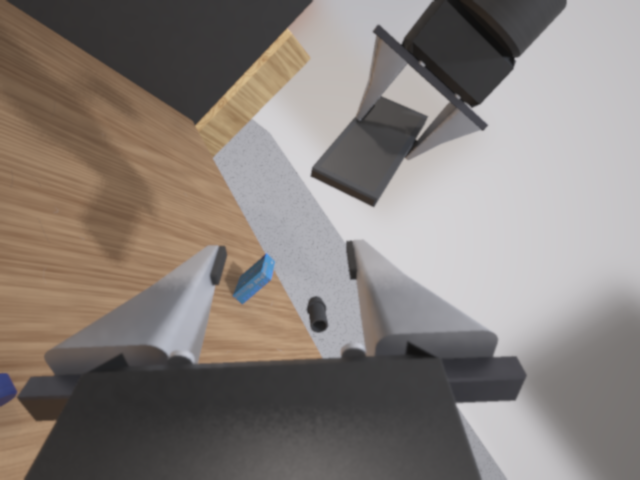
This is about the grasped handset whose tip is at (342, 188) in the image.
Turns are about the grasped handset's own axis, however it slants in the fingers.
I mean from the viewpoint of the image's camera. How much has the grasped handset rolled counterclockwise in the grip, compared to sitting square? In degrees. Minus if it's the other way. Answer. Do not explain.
25
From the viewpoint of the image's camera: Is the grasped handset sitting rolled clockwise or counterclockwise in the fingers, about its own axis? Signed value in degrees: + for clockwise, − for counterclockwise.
-25
